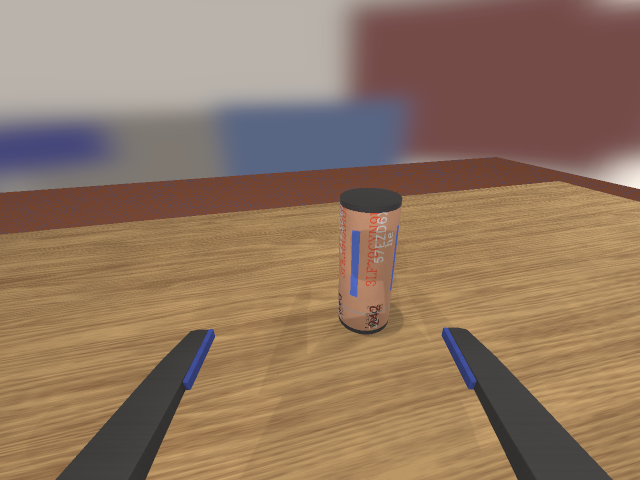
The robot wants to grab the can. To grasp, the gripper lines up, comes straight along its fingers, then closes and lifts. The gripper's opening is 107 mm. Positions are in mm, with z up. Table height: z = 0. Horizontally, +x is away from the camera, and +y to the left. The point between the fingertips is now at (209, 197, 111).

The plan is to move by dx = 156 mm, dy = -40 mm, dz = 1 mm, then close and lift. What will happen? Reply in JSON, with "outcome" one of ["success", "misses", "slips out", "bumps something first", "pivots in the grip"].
{"outcome": "success"}

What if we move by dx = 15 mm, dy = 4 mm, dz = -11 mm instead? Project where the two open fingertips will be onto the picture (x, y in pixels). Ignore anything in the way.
(220, 326) and (419, 324)

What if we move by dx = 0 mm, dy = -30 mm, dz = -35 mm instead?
(283, 379) and (488, 379)

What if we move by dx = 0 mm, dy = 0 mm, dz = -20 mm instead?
(222, 362) and (434, 361)

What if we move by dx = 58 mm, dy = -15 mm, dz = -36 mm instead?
(272, 308) and (421, 307)

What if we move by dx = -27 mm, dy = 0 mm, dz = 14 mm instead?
(181, 360) and (479, 359)

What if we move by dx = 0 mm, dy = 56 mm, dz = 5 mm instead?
(93, 325) and (322, 324)

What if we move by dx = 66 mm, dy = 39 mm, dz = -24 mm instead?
(199, 289) and (346, 288)

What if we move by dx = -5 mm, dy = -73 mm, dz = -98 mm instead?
(360, 454) and (537, 455)
